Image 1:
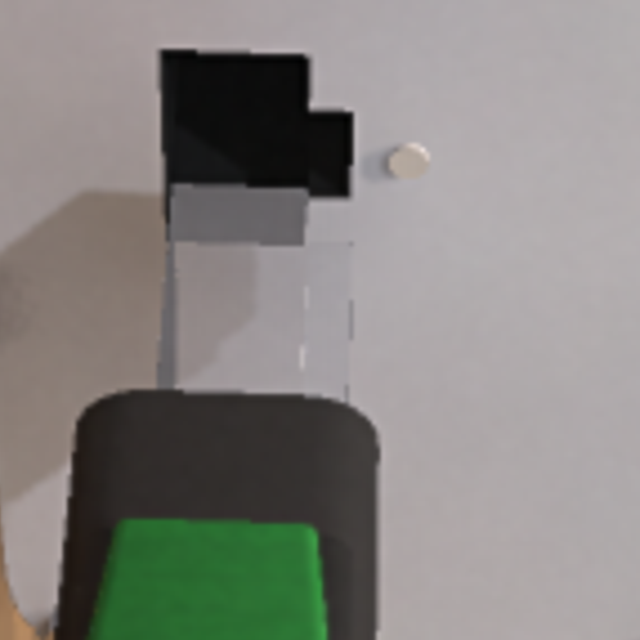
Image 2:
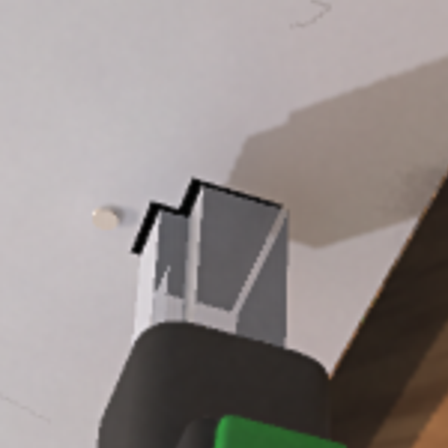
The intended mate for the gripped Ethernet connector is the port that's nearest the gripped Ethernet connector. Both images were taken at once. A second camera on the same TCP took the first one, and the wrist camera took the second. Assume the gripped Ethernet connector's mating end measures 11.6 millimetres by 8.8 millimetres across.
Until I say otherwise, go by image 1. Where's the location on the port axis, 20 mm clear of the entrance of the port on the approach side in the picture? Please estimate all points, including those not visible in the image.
(217, 446)

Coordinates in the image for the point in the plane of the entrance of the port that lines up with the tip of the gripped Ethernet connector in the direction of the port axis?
(244, 211)

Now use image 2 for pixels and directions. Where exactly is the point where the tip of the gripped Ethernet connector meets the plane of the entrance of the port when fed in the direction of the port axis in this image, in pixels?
(222, 210)

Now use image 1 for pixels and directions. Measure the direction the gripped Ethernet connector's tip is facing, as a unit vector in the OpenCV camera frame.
[0.00, -0.81, 0.58]

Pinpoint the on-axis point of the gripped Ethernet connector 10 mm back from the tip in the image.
(233, 417)

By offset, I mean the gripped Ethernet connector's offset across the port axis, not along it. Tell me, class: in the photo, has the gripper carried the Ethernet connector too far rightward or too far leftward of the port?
It has carried it too far rightward.

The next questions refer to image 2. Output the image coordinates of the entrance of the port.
(212, 247)

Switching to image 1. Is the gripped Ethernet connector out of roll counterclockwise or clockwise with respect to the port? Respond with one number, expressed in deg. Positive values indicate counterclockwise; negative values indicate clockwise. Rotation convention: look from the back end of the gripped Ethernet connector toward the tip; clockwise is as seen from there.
0

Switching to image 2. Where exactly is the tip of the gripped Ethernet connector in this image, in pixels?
(220, 251)

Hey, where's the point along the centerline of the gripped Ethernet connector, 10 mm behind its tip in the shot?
(215, 348)

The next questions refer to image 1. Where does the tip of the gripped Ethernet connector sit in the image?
(241, 272)

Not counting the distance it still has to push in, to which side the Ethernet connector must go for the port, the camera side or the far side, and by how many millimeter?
To the camera side, 3.9 mm.

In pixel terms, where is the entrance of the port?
(235, 151)

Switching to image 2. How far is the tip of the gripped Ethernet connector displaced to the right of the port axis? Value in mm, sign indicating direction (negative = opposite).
0.6
